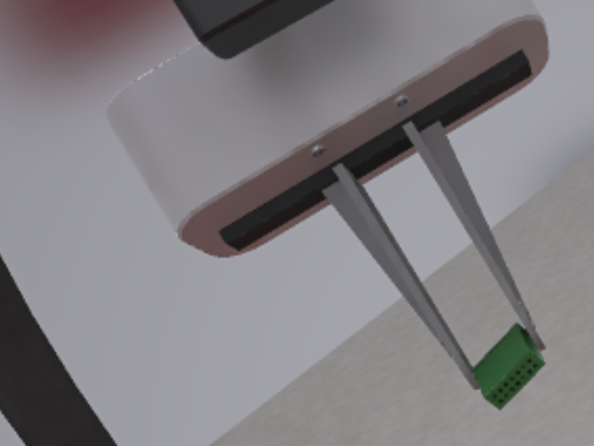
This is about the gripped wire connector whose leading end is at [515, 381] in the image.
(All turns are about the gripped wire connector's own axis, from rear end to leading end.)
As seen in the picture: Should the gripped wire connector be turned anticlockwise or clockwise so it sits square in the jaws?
Clockwise
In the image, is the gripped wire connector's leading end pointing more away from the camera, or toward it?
Toward
